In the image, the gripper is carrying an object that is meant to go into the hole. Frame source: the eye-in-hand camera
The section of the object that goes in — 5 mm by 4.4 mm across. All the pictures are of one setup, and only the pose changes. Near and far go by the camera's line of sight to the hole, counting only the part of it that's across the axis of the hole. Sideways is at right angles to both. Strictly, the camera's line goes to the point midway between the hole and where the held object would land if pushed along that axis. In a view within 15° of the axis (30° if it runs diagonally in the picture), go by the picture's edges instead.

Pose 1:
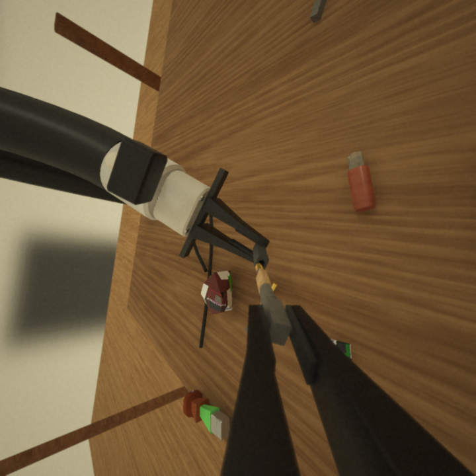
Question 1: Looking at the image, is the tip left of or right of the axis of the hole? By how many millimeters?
Left, 2.7 mm
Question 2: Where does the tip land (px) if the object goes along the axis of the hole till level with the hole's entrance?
[258, 265]
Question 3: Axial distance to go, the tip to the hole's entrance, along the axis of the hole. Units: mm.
1.5 mm

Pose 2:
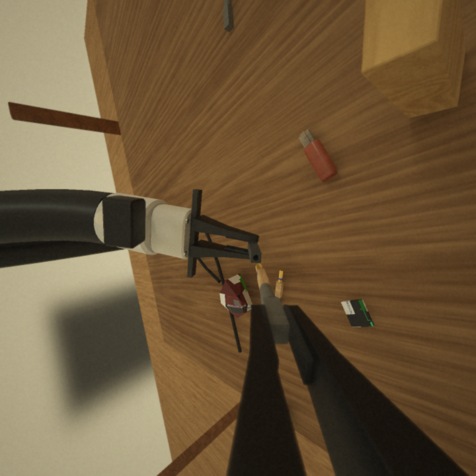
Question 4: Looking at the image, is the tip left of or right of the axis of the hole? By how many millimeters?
0.0 mm
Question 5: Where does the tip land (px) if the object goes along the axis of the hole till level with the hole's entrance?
[256, 257]
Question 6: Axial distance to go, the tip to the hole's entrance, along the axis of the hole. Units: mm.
19.2 mm

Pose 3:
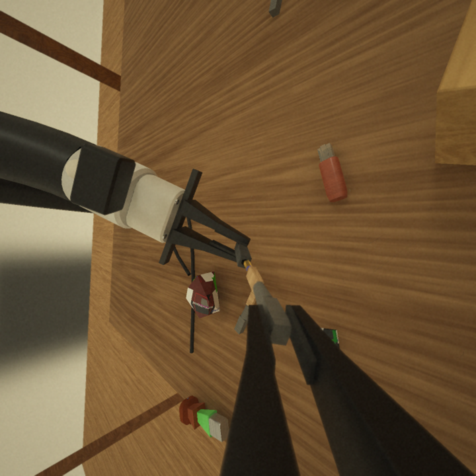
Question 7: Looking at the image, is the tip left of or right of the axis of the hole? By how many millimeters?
Right, 1.6 mm
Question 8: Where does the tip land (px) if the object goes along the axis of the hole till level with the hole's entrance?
[246, 262]
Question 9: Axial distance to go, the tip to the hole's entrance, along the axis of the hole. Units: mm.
1.2 mm

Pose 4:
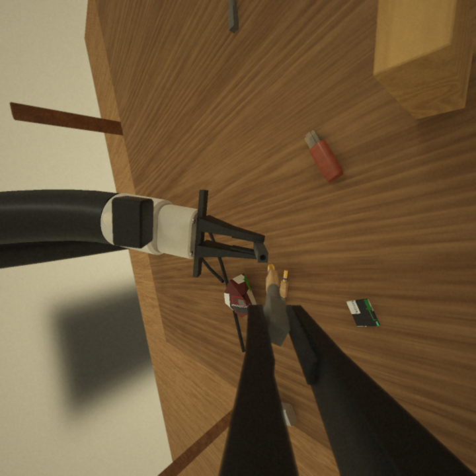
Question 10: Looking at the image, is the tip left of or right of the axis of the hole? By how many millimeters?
Right, 3.1 mm
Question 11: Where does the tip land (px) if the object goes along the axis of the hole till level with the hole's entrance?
[266, 257]
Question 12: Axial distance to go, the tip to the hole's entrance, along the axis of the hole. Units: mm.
21.1 mm

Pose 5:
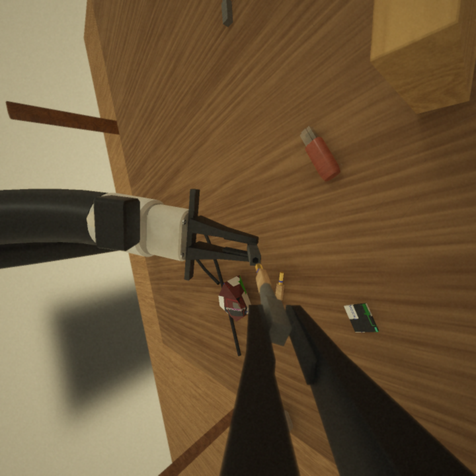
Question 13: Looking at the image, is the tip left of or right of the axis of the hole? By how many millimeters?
Right, 1.0 mm
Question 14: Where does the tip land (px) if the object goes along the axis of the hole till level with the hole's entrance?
[257, 261]
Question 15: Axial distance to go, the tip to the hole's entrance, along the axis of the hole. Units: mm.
11.2 mm

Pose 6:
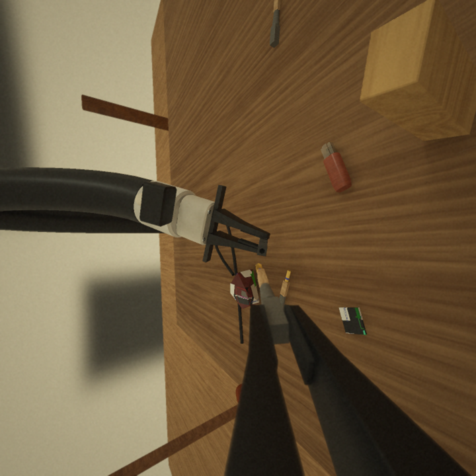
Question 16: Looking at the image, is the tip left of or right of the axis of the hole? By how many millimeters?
Left, 1.4 mm
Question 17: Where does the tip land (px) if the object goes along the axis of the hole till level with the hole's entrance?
[260, 250]
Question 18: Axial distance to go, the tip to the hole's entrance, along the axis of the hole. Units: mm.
Unclear from this far: roughly 29 to 50 mm. A closer look would settle it.
